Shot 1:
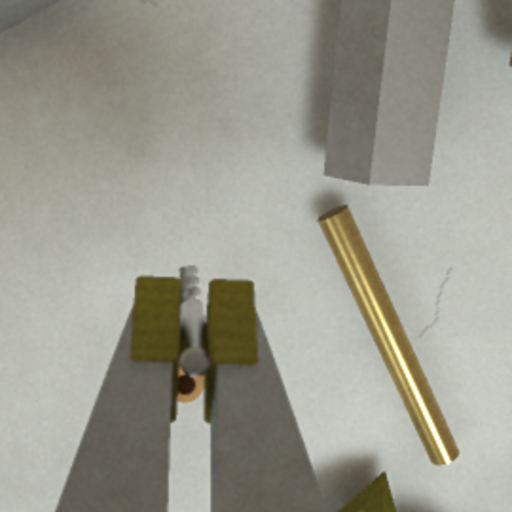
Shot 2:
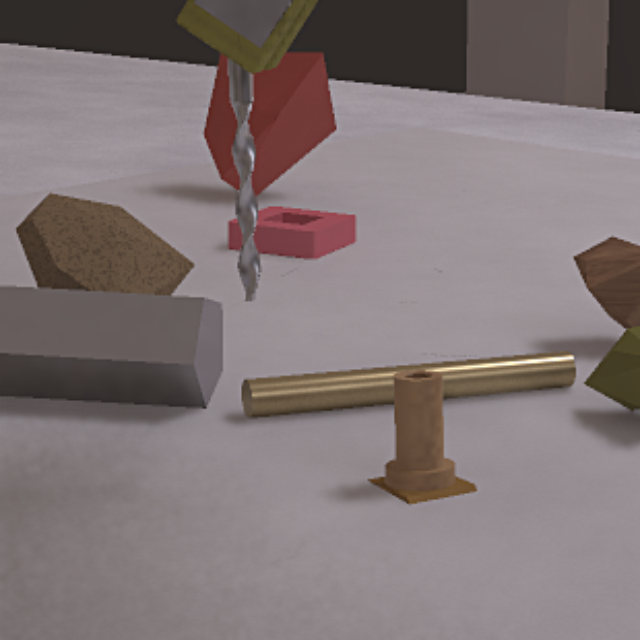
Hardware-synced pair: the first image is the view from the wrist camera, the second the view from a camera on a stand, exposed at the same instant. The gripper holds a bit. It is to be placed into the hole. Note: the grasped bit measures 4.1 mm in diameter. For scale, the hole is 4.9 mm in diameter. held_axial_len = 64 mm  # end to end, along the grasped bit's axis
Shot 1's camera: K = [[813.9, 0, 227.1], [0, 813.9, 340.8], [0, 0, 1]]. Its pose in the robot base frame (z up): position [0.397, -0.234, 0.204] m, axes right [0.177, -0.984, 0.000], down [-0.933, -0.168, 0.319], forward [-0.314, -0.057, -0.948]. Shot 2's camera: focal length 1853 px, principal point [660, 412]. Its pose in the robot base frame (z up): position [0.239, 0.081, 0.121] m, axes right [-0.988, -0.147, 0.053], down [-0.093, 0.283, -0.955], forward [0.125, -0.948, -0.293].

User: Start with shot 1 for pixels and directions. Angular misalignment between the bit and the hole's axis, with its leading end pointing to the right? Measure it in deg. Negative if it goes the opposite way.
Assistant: 0

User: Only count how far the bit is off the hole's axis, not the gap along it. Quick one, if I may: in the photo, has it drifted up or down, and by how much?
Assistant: Up, 30.0 mm

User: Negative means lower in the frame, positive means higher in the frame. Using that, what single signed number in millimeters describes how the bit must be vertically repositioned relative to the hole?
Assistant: -30.0 mm

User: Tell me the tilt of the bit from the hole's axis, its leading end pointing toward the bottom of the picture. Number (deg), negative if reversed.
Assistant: 0

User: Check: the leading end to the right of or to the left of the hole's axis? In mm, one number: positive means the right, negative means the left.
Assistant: 1.1

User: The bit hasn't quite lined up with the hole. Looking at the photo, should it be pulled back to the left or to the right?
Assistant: It should be pulled back to the left.
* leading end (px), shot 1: [188, 270]
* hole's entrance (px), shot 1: [184, 384]
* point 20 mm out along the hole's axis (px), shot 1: [185, 415]
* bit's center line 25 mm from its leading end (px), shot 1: [190, 297]
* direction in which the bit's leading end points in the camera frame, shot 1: [-0.06, -0.28, 0.96]
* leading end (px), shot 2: [250, 299]
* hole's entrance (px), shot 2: [418, 375]
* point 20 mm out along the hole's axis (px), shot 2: [415, 267]
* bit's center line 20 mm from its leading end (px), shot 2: [245, 189]
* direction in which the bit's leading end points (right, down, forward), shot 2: [-0.01, 0.97, 0.24]
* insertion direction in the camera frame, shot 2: [-0.01, 0.97, 0.24]
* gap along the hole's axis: 13.9 mm
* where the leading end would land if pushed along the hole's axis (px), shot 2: [254, 373]
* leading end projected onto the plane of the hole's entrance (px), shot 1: [187, 258]
